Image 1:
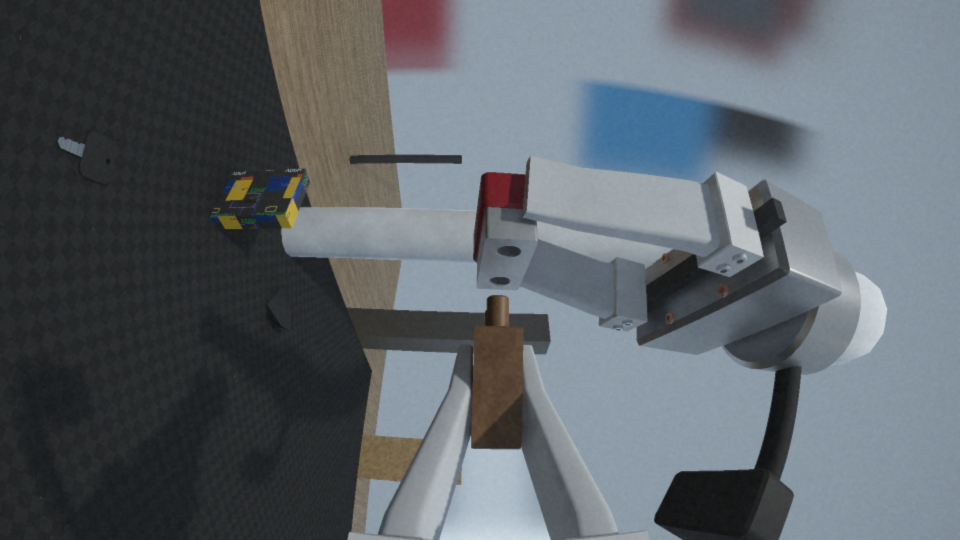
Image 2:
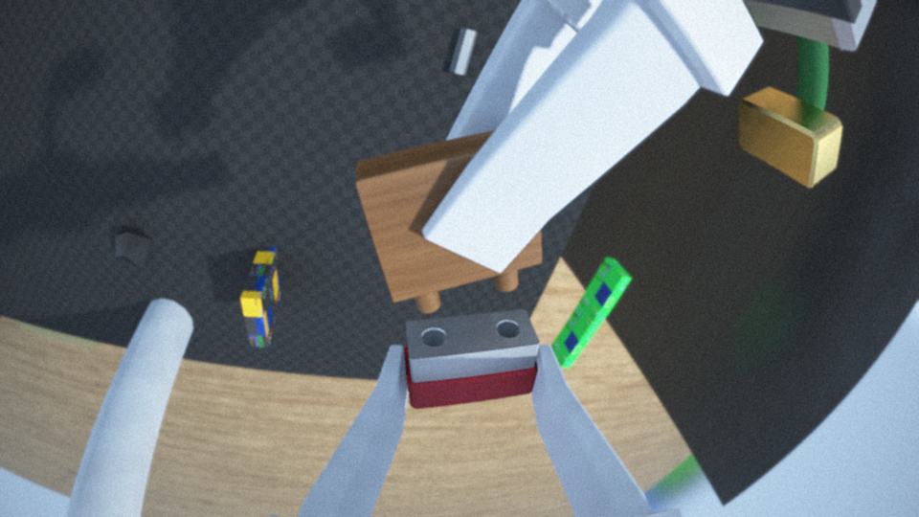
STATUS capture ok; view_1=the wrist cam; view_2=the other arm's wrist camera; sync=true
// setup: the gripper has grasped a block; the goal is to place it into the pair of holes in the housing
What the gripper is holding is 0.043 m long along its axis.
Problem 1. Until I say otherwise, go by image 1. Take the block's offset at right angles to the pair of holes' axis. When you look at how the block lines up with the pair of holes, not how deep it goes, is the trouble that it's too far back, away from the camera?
Yes
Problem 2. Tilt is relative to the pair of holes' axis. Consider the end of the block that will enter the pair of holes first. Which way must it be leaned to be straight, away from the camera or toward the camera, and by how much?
Away from the camera, 9.6°
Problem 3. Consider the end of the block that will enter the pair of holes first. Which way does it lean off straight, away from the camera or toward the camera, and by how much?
Toward the camera, 9.6°
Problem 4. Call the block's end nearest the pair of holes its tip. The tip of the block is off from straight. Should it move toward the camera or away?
away
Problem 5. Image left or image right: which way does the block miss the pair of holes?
Image left
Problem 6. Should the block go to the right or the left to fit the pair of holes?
It should go to the right.
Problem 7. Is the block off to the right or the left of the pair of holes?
It's off to the left.
